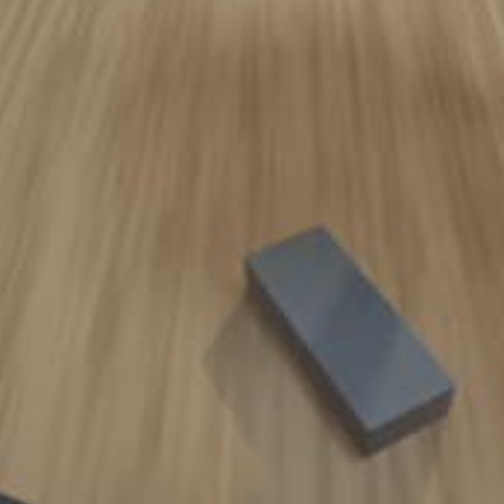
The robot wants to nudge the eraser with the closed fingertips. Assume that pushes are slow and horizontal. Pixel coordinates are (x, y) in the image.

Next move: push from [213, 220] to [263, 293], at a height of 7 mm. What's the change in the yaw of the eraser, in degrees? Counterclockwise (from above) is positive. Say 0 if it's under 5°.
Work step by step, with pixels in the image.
In the image, it goes mostly down.
The center of mass is at [341, 332].
The push's line passes left of the center of mass.
Pushing down, left of the center of mass, turns it counterclockwise.
Answer: 10
